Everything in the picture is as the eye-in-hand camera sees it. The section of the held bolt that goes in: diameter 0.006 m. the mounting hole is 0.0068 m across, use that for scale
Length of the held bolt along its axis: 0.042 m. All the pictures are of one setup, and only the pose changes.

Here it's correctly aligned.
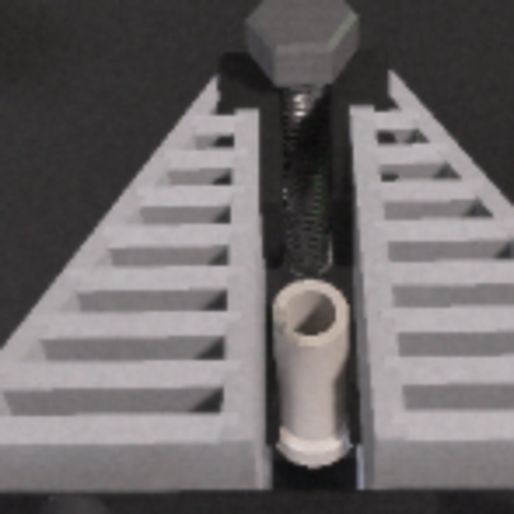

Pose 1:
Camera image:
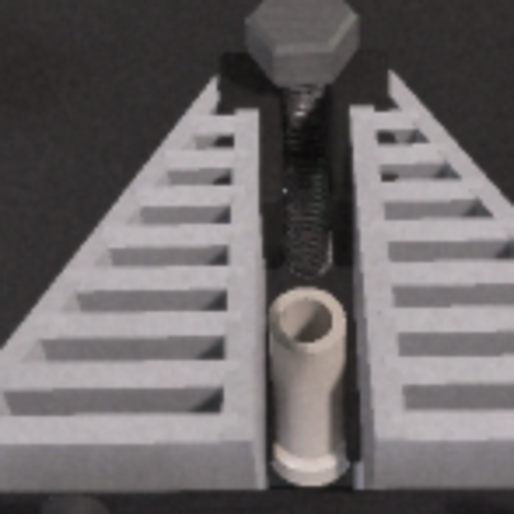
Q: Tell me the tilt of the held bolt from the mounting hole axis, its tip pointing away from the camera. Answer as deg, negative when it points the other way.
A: 3
